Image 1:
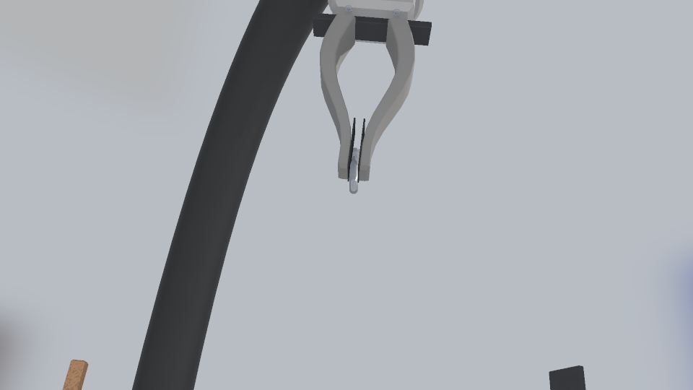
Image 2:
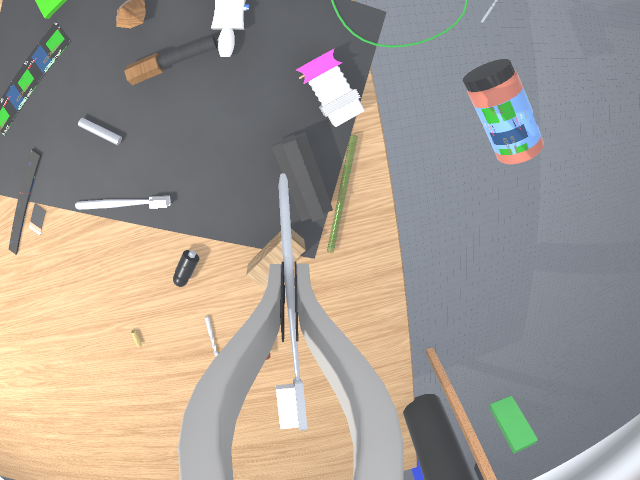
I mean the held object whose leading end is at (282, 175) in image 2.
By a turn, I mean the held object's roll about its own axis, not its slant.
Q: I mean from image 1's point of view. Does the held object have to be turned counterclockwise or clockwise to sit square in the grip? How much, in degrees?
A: clockwise, 6 degrees
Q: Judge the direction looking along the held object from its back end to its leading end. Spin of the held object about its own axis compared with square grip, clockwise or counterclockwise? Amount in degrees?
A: clockwise, 6 degrees
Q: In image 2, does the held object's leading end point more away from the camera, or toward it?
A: away
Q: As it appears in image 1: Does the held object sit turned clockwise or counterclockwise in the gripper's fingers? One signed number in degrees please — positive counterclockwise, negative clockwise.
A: 6
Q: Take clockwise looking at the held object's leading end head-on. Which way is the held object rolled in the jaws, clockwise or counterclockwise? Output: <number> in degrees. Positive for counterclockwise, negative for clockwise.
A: 6
